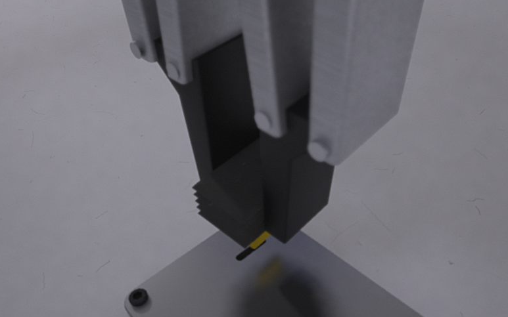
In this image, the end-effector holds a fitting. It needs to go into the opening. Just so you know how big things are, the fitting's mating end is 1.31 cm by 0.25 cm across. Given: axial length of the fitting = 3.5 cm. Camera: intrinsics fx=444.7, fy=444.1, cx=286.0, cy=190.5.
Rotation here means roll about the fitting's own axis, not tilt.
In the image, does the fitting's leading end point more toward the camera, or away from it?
Away
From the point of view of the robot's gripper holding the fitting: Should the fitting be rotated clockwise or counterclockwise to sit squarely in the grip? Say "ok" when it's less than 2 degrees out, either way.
ok
